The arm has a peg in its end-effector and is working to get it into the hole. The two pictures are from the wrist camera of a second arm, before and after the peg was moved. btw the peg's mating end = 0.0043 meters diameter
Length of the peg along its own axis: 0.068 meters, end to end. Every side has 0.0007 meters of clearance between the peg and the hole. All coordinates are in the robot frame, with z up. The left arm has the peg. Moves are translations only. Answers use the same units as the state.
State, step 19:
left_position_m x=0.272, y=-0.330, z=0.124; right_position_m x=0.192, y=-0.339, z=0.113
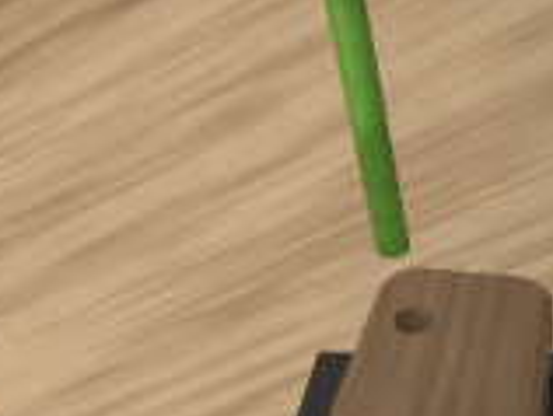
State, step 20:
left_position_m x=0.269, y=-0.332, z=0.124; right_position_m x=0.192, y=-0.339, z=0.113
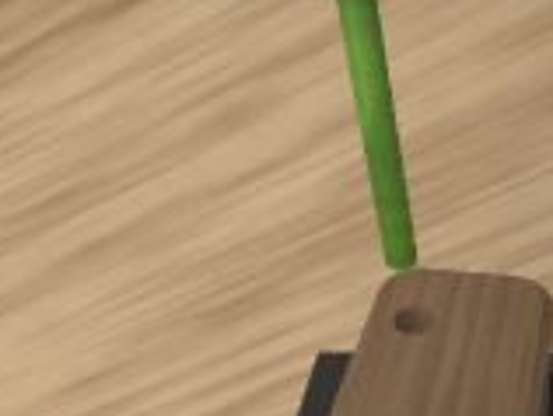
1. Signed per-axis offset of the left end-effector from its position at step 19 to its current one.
x=-0.003, y=-0.002, z=0.000
